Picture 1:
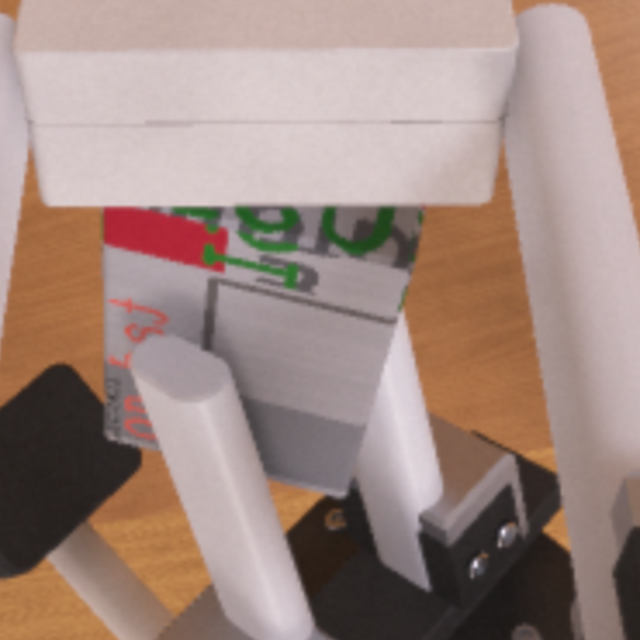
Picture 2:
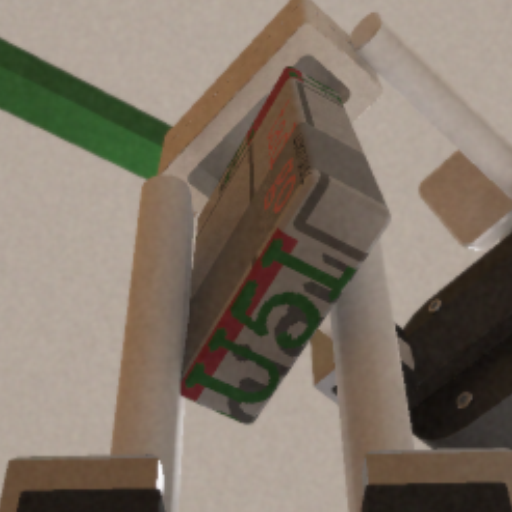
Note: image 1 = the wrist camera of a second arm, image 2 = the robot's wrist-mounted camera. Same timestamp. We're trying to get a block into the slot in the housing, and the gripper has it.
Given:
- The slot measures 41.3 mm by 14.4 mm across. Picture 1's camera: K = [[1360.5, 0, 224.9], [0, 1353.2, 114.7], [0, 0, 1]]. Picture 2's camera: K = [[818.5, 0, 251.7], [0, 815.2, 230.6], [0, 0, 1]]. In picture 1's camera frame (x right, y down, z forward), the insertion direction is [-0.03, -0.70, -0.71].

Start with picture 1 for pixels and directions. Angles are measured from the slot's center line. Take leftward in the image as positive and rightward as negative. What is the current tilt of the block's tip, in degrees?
-5°
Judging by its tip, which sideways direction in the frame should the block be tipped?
Left
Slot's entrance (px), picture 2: (266, 137)
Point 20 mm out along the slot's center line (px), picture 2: (269, 177)
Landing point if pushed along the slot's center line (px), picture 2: (264, 136)
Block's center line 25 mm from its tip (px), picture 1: (251, 298)
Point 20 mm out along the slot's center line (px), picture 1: (265, 236)
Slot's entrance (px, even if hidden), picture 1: (265, 130)
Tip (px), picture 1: (266, 190)
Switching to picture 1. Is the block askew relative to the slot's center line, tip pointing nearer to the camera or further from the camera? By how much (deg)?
4 degrees nearer
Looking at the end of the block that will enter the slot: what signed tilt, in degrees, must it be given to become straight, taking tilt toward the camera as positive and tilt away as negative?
-4°
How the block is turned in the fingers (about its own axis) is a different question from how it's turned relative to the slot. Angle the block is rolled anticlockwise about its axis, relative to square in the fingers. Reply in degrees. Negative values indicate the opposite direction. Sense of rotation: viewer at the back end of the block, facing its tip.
-30
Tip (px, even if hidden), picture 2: (266, 158)
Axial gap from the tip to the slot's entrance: 11.5 mm
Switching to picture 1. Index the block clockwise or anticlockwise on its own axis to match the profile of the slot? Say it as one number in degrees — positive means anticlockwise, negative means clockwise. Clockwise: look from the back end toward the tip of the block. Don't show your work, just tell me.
-13
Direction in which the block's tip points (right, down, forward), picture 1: [0.06, -0.65, -0.76]
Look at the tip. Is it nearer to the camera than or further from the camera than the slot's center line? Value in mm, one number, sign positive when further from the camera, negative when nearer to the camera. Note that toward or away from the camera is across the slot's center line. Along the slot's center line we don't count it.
0.5
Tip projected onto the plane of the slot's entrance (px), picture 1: (265, 127)
